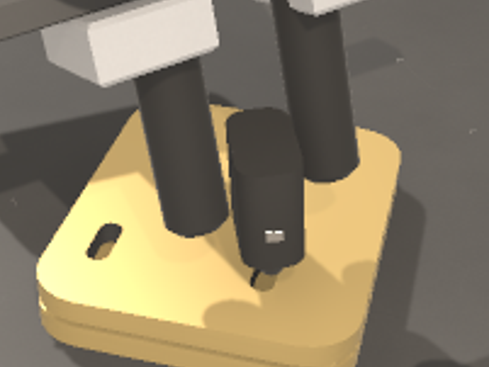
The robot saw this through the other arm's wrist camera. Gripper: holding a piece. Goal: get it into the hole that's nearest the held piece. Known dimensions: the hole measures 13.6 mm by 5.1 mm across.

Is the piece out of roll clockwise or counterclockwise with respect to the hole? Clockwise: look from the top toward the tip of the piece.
Counterclockwise
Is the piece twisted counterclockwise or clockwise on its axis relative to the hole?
Counterclockwise
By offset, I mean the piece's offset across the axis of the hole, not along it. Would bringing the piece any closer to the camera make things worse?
No
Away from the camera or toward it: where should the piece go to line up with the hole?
Toward it
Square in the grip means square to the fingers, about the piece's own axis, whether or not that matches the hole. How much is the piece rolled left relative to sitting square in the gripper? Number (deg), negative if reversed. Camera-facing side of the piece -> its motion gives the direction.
25
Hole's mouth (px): [266, 271]
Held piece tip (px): [268, 257]
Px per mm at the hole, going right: 4.9
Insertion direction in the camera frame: [-0.03, 0.79, 0.61]
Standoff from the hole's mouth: 2.4 mm
